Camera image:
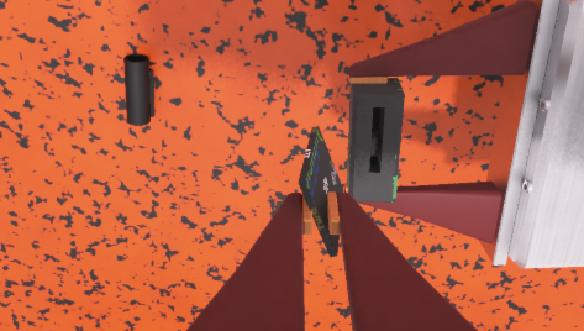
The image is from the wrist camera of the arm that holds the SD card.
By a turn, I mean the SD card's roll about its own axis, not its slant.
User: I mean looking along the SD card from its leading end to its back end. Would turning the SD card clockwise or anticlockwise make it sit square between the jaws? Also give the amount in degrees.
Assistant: anticlockwise, 21°

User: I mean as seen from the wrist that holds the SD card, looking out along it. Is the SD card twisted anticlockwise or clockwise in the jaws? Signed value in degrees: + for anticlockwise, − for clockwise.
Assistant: 21

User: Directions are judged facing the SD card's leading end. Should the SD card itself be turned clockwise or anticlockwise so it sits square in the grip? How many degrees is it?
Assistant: anticlockwise, 21°
